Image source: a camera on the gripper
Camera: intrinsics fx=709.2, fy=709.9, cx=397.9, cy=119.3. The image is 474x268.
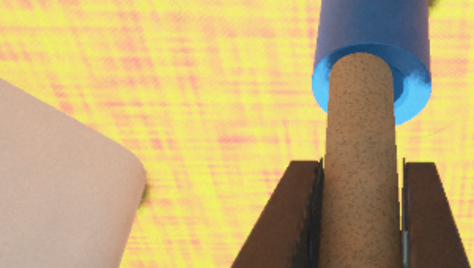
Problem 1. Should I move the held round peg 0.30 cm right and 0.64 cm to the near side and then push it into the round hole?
No. That move goes the wrong way. Swing the held round peg's rear end 6° to the far side, pivoting on its leading end. Move the held round peg 0.30 cm right and 0.64 cm to the far side. Then guide it straight in.

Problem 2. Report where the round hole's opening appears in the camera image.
(371, 89)

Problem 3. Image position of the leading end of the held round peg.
(361, 79)

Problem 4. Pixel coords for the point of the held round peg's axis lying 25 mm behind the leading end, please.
(360, 140)

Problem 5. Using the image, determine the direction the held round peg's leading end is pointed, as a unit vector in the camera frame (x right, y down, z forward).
[-0.04, -0.64, 0.77]

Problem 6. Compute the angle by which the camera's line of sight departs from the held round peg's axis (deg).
36

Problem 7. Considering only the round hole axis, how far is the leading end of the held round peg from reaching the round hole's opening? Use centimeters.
0.30 cm
